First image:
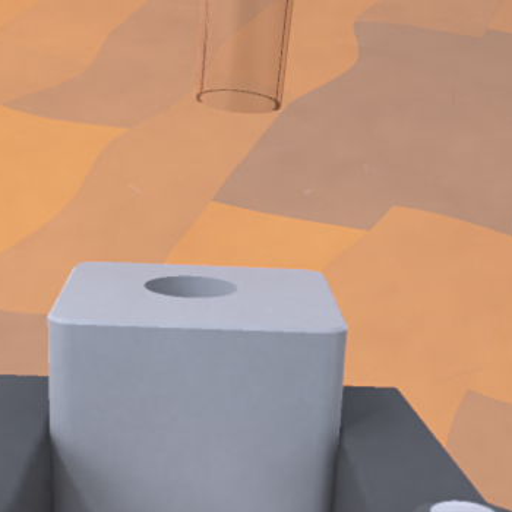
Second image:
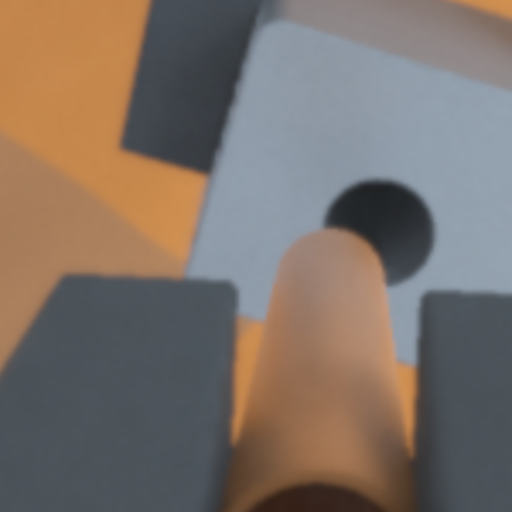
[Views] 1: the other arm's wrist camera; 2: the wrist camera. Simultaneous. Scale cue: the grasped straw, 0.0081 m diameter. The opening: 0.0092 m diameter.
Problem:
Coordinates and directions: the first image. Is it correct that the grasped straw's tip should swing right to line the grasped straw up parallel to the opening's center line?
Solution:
Yes
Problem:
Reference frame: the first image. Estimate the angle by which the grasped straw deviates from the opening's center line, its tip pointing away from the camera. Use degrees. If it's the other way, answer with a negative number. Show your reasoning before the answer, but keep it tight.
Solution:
If it were straight, the grasped straw would be seen about 86° from end-on
It's seen about 76° from end-on
Its back end leans 86 - 76 = 10° closer to the camera, so its tip points farther from the camera
Final answer: 10
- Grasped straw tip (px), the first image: x=238, y=101
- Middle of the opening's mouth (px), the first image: x=191, y=286
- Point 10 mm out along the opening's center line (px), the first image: x=193, y=183
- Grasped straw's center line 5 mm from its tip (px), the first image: x=243, y=45
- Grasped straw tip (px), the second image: x=330, y=283
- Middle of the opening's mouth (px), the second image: x=378, y=233
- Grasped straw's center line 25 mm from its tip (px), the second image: x=328, y=326
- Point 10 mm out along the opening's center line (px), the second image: x=379, y=269
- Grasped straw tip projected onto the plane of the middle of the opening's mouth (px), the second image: x=332, y=218
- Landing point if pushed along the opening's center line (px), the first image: x=230, y=288
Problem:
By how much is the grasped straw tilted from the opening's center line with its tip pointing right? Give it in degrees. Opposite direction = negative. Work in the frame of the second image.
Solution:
0
